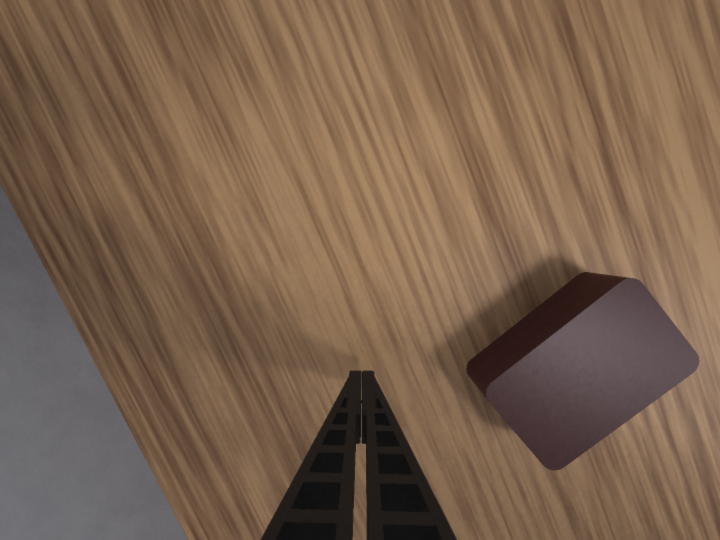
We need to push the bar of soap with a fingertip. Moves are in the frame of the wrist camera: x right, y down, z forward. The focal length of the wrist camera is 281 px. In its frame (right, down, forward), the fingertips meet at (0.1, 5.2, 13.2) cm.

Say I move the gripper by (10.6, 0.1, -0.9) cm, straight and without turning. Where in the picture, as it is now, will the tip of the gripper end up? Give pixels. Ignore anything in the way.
(604, 392)

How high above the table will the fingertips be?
1.7 cm

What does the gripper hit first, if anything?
The bar of soap
